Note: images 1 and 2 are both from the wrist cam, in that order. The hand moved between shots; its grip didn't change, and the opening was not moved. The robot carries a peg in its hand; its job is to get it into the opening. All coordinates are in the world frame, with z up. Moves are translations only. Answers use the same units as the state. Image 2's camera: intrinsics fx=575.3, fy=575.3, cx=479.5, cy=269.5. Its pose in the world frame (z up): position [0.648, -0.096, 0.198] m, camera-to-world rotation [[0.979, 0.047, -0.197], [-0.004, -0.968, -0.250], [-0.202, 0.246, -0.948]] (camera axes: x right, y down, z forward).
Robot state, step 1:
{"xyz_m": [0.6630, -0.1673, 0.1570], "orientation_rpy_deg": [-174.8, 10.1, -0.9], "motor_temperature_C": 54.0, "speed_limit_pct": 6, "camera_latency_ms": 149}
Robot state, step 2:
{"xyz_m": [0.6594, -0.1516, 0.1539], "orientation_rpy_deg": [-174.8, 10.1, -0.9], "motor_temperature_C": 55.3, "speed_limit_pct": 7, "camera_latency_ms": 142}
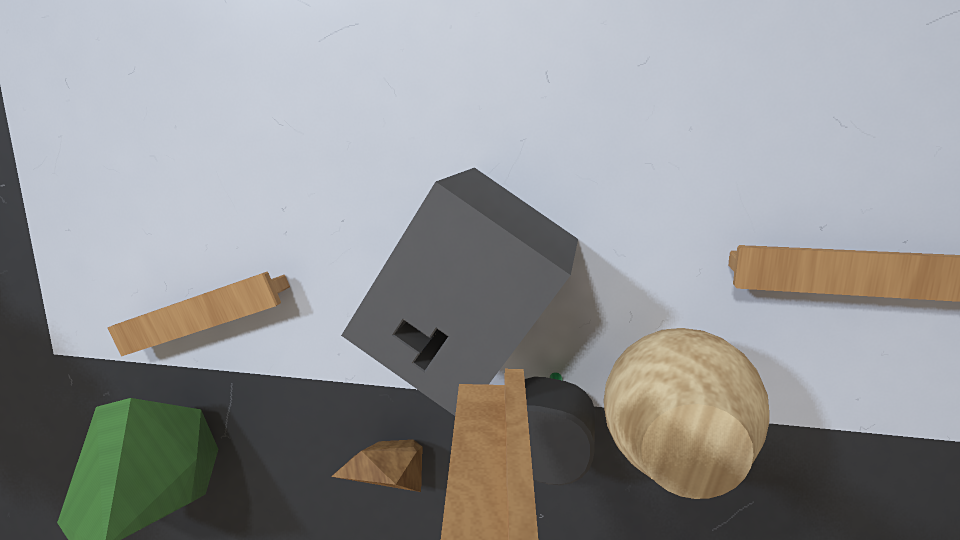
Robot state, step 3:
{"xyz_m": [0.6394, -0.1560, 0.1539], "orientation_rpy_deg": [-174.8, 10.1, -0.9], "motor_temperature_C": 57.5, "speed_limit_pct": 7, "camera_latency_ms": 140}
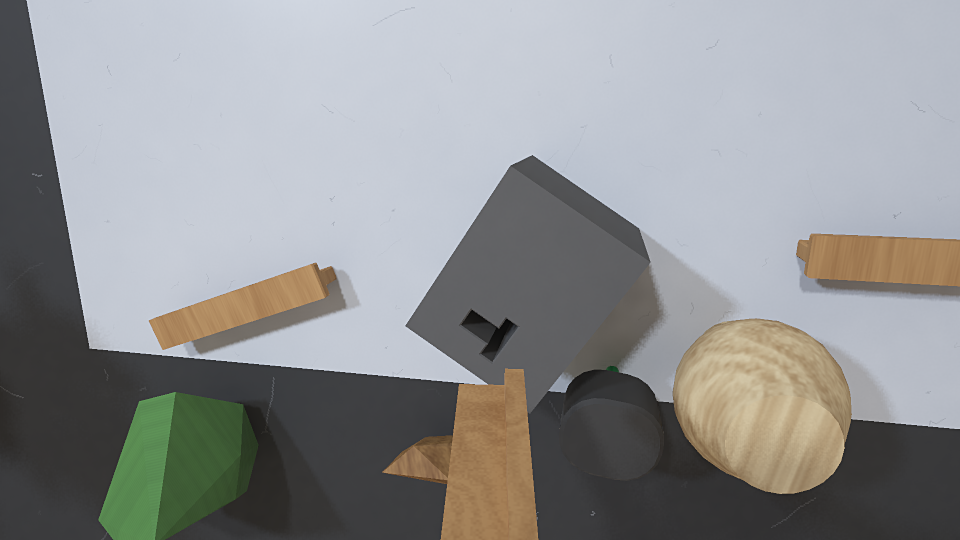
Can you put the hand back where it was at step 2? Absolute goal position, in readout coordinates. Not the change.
[0.6594, -0.1516, 0.1539]
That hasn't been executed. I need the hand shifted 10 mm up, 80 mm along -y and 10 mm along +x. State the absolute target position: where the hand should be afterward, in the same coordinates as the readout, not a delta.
[0.6494, -0.2360, 0.1639]
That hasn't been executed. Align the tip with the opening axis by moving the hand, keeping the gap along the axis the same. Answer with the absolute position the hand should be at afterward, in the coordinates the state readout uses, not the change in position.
[0.6302, -0.1579, 0.1539]
